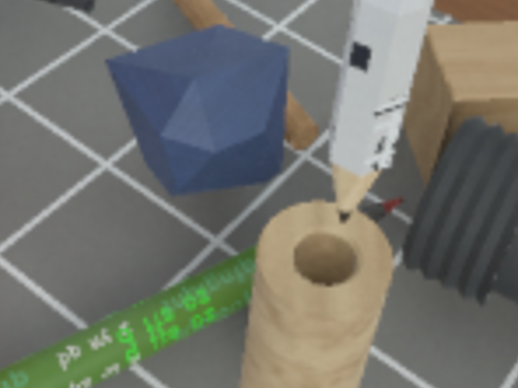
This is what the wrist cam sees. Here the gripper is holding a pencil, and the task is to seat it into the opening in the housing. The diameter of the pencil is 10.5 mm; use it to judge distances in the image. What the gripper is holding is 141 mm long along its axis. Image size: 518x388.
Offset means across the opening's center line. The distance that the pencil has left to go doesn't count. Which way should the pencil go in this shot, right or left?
It should go left.

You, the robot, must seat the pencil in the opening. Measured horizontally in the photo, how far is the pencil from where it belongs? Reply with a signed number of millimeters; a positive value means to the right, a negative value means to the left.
+1.6 mm
